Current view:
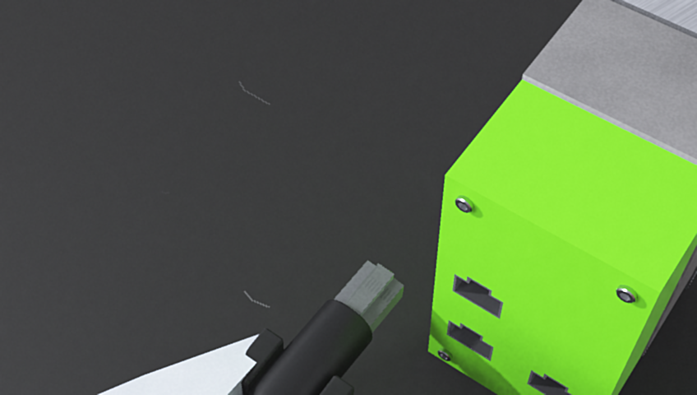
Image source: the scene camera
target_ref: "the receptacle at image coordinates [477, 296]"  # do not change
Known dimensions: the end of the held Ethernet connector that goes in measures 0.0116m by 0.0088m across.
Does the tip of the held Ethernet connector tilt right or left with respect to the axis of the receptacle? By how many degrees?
right, 2°
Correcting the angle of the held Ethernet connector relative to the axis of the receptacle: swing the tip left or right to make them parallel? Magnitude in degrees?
left, 2°
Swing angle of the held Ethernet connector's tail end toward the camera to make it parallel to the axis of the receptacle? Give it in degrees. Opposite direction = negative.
1
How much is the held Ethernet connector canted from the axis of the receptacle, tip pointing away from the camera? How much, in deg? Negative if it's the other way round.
-1
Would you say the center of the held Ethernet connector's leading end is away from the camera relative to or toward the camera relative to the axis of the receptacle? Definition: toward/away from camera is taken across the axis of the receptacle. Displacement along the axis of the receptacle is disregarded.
away
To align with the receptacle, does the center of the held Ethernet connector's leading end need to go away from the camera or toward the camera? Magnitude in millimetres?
toward, 22.9 mm
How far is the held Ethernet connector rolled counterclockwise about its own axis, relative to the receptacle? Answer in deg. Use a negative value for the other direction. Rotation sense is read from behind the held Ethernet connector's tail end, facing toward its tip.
-4
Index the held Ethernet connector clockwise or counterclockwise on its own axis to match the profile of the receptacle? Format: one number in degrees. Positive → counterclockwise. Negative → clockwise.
4
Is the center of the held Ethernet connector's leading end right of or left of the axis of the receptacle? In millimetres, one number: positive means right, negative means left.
-20.7
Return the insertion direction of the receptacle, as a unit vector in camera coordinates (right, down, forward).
[0.58, -0.68, 0.45]
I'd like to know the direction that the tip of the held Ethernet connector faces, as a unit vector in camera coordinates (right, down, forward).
[0.61, -0.66, 0.43]
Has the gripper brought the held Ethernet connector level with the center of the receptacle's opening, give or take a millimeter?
yes
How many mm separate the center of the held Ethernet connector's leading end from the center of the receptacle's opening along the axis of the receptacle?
0.4 mm
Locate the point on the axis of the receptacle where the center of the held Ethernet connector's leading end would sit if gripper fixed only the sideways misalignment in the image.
(476, 297)
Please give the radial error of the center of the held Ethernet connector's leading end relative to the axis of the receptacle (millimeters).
30.8 mm
